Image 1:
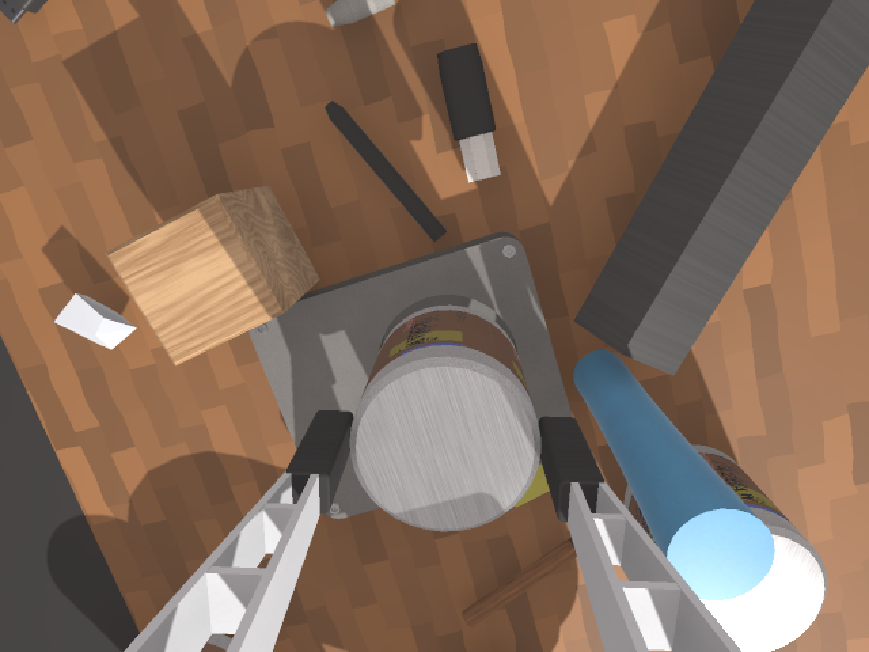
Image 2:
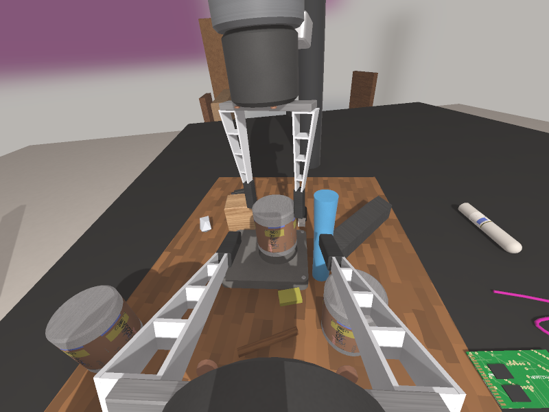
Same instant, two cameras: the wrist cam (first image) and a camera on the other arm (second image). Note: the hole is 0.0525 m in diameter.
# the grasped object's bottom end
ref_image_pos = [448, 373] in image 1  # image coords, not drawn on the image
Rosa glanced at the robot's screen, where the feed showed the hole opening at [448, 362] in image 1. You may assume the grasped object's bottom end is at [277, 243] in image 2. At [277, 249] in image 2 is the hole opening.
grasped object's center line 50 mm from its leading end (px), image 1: [445, 433]
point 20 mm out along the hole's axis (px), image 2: [277, 238]
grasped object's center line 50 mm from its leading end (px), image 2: [274, 212]
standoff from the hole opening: 11.1 mm
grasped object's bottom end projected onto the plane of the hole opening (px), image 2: [277, 249]
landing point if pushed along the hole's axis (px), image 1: [448, 363]

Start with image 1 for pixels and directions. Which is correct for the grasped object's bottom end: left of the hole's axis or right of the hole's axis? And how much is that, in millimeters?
right, 0.1 mm

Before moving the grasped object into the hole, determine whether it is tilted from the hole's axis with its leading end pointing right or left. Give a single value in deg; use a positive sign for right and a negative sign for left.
0
